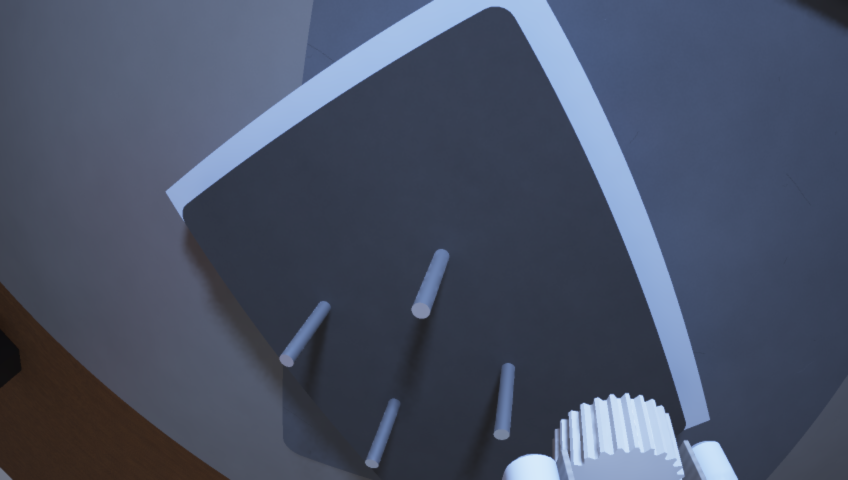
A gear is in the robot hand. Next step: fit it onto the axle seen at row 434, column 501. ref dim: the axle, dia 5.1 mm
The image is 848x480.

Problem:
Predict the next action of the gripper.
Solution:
Shift the gear 31 mm left and 24 mm farther from the camera. Then slide it straight on.
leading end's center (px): (612, 437)
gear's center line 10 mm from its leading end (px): (616, 469)
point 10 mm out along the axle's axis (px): (498, 458)
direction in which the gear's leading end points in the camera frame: [0.22, -0.39, 0.89]
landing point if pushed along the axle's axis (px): (602, 373)
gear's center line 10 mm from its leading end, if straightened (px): (616, 469)
